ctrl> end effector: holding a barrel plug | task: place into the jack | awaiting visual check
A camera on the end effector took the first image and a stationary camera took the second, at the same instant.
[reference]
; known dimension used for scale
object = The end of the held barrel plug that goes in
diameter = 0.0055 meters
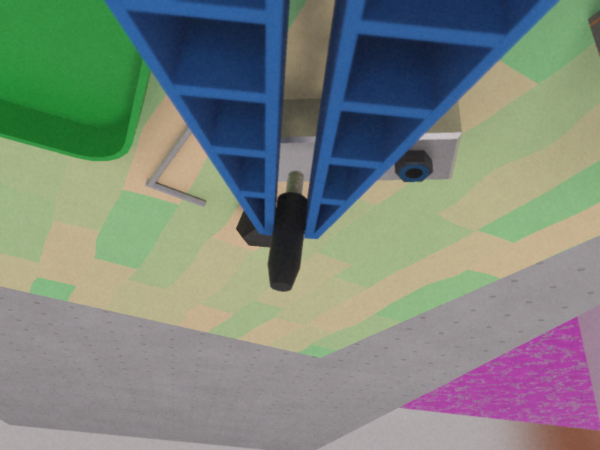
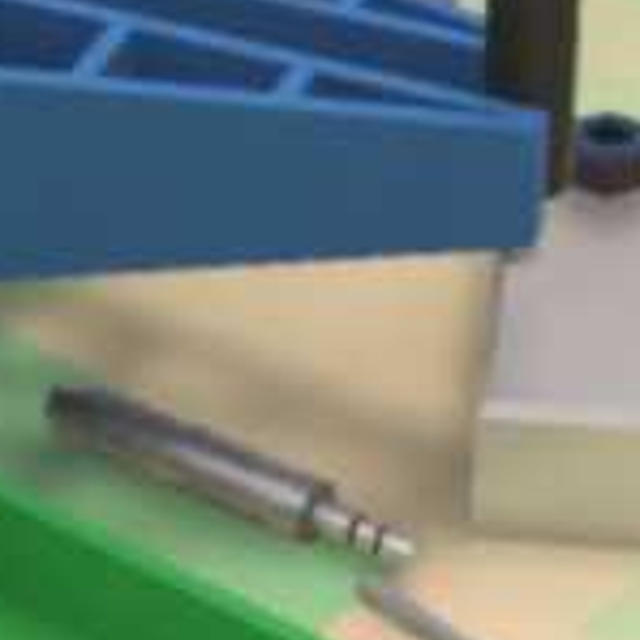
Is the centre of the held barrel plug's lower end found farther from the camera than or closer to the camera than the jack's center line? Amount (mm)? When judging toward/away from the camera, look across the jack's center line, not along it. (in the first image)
8 mm closer
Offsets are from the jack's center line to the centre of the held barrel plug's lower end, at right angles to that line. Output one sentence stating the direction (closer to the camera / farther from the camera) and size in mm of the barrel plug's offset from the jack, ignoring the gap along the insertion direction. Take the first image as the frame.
The barrel plug is 8 mm closer to the camera.
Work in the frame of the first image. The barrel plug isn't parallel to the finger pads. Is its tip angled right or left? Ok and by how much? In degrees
2° right
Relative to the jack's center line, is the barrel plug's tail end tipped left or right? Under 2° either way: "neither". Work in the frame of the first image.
left
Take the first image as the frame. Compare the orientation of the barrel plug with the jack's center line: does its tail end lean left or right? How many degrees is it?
2° left
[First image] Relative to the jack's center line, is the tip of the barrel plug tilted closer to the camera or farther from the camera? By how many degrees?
0°
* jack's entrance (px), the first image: [414, 173]
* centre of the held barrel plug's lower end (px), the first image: [296, 173]
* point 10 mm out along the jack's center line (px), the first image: [415, 197]
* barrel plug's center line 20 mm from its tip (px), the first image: [289, 224]
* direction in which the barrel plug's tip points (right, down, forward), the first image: [0.11, -0.86, 0.51]
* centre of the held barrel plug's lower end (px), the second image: [522, 258]
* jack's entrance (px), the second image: [609, 134]
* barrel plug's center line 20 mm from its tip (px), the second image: [528, 109]
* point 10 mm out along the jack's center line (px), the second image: [614, 64]
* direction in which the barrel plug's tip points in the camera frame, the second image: [0.05, 0.79, 0.61]
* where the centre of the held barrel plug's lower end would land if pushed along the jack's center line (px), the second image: [520, 301]
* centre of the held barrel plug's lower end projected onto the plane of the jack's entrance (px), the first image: [297, 159]
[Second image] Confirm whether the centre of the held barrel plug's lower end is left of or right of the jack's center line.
left
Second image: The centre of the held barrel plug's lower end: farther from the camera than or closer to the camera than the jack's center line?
closer
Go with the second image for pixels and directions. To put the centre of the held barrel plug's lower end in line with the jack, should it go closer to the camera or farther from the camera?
farther
